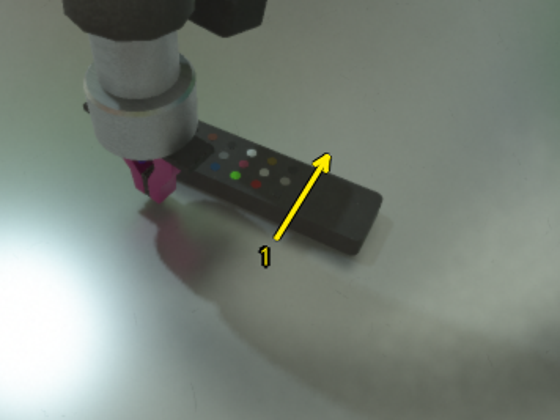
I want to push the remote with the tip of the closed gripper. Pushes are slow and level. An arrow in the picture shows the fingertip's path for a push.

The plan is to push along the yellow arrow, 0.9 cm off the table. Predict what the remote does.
It slides, and turns counterclockwise by about 45° (seen from above).
